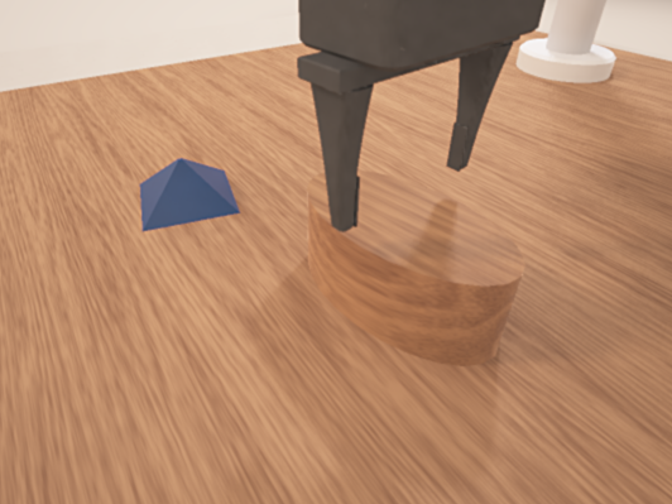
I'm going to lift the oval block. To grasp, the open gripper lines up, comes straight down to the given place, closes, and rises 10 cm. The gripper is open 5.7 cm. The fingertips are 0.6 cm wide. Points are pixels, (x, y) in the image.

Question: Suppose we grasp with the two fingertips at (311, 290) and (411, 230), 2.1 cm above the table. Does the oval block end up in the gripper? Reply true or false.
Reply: false
